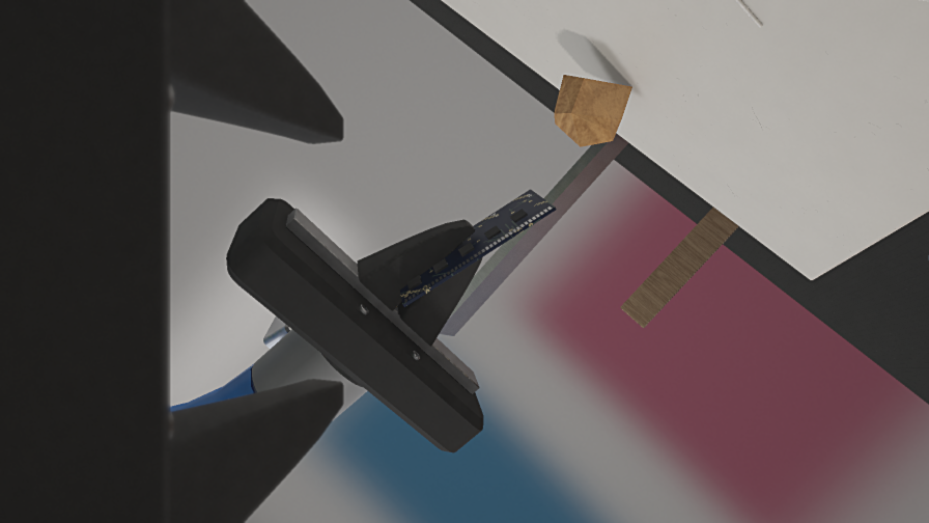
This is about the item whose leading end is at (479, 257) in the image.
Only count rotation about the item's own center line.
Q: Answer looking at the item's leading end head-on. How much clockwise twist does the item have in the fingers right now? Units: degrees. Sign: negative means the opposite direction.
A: 10
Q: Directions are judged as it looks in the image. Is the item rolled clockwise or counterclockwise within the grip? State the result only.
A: clockwise
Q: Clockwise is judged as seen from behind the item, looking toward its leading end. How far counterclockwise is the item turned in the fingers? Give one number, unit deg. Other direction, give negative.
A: 10
